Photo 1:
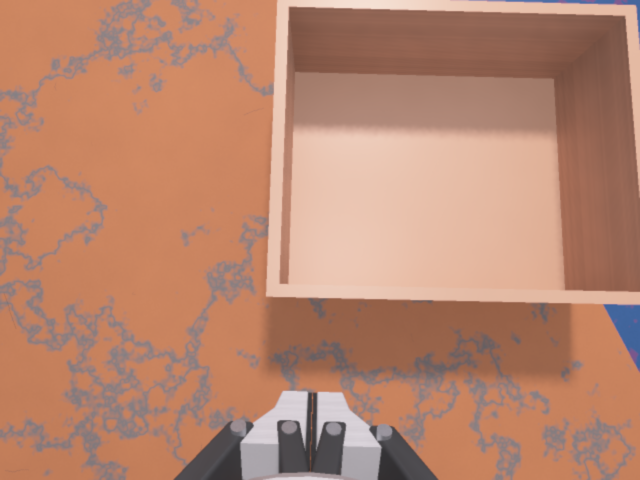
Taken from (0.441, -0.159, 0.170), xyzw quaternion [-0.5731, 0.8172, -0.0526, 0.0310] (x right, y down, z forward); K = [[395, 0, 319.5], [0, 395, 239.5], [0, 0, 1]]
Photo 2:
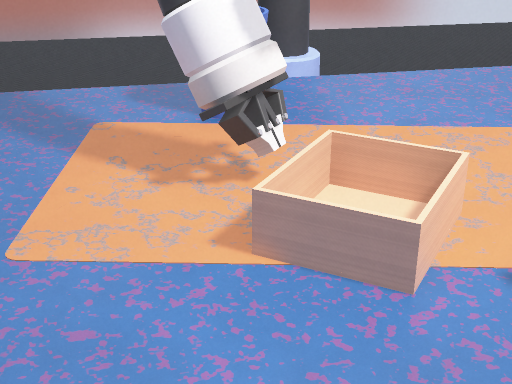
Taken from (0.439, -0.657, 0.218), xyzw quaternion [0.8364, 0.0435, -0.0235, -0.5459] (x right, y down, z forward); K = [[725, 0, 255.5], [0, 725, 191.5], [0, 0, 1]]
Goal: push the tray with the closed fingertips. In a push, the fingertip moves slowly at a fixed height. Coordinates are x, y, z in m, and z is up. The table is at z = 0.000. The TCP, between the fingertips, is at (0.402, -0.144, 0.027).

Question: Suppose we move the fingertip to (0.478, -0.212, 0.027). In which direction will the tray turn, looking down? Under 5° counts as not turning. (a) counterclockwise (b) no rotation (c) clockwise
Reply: c

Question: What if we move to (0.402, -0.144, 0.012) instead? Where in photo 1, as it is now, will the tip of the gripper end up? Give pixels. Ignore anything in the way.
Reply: (312, 397)

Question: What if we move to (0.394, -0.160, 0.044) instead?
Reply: (369, 433)
